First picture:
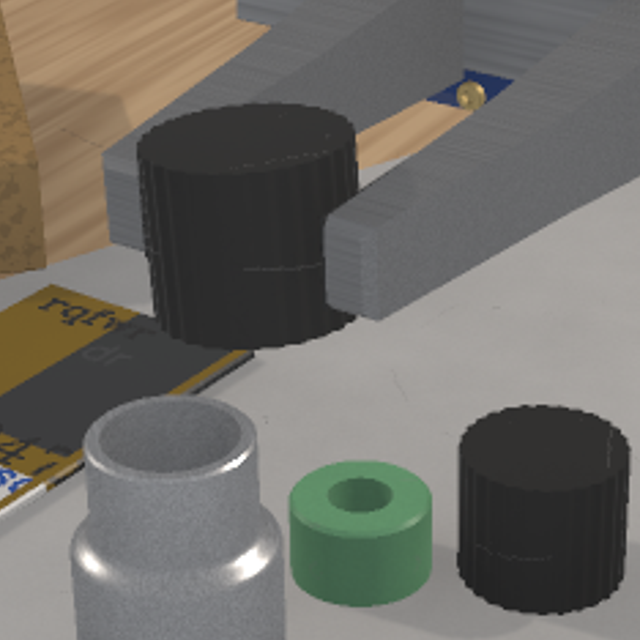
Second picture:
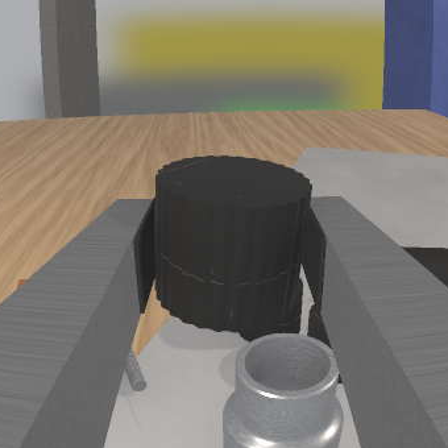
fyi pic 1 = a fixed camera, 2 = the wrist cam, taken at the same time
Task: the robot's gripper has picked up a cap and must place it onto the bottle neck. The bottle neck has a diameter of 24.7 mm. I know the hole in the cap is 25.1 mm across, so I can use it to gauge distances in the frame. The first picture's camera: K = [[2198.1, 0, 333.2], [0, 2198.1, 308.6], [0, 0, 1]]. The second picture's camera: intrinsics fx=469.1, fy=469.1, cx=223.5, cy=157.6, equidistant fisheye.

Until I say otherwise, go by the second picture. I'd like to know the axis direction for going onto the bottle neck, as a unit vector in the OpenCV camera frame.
[0.01, 0.97, 0.26]
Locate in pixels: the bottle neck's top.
(287, 362)
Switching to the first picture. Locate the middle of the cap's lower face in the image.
(260, 306)
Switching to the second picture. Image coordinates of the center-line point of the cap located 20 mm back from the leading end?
(232, 198)
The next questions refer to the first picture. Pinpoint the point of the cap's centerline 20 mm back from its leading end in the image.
(248, 166)
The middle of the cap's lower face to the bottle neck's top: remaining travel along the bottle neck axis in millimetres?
22.8 mm
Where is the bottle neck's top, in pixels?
(170, 435)
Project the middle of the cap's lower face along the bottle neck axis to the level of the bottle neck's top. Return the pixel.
(265, 452)
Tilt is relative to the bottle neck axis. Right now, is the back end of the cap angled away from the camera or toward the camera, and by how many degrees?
Away from the camera, 4 degrees
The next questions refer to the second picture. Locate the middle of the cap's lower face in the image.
(225, 289)
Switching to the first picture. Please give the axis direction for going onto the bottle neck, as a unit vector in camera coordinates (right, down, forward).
[0.02, 0.89, 0.45]
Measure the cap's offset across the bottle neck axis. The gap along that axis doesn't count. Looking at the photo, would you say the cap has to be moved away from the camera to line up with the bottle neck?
Yes
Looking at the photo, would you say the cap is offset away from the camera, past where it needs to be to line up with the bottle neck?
No
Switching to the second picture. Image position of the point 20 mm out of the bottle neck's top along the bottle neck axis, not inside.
(292, 290)
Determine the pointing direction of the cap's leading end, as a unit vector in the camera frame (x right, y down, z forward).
[-0.06, 0.96, 0.28]
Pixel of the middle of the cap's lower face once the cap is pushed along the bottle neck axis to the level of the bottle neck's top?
(226, 373)
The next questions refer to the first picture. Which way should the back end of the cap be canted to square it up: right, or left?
It should be canted right.
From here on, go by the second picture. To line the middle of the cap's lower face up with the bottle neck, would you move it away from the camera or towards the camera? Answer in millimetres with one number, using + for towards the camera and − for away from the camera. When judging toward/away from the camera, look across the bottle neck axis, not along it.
-4.5
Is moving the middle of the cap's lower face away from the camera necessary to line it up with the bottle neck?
yes
